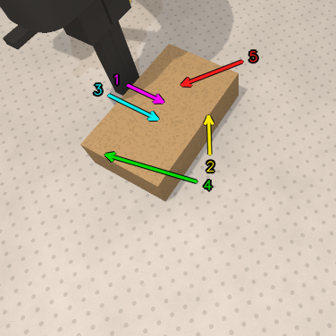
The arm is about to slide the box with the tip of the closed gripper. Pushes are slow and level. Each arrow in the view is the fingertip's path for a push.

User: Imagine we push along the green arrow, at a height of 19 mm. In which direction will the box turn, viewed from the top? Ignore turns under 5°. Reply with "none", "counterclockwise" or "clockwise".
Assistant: clockwise
